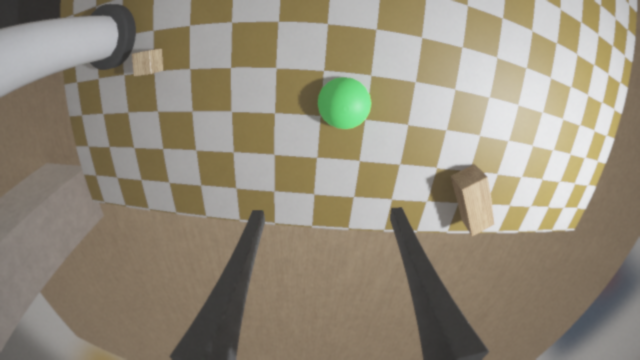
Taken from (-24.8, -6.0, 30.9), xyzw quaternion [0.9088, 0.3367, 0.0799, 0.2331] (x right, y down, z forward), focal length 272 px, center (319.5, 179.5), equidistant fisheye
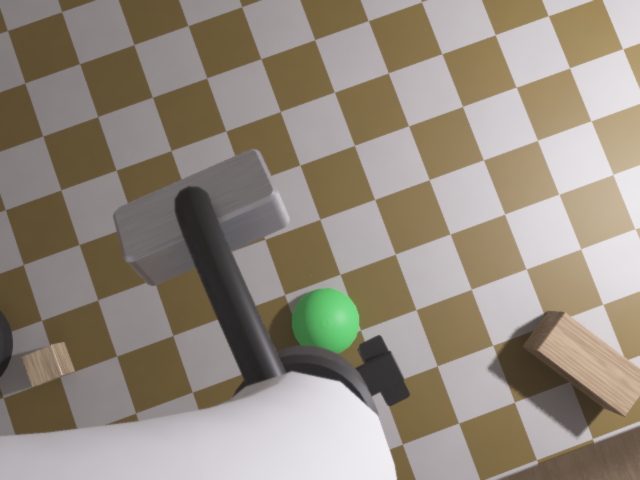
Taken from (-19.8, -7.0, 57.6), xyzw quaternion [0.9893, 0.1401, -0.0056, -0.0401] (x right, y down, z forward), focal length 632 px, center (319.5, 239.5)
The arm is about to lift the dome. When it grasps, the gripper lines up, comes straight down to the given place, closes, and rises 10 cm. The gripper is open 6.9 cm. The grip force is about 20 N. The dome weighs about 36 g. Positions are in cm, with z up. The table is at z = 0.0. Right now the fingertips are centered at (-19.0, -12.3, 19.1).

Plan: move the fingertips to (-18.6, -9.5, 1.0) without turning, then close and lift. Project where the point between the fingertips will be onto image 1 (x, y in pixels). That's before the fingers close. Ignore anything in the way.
(344, 104)

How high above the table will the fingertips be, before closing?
1.0 cm

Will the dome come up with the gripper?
Yes
